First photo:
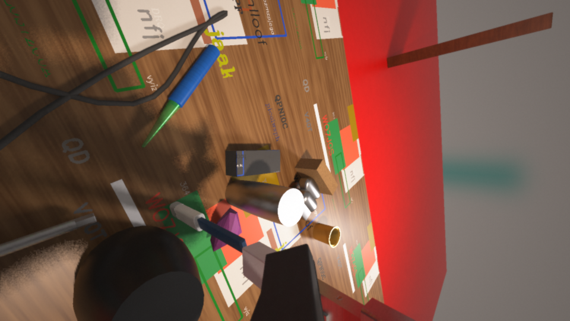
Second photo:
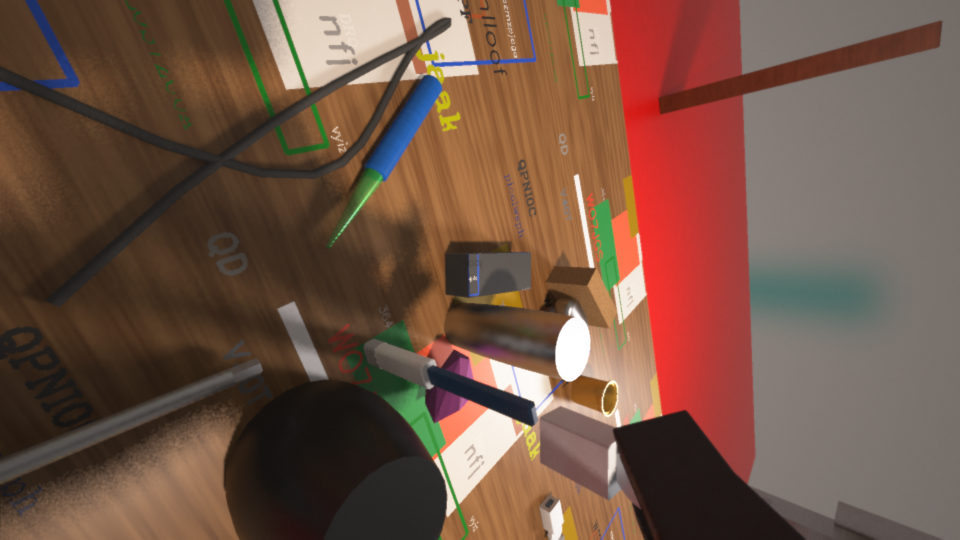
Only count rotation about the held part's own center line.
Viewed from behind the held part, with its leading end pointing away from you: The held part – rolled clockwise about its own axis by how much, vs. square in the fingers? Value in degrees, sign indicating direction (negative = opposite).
25
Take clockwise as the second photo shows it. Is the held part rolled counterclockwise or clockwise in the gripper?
Clockwise
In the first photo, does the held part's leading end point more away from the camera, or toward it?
Away
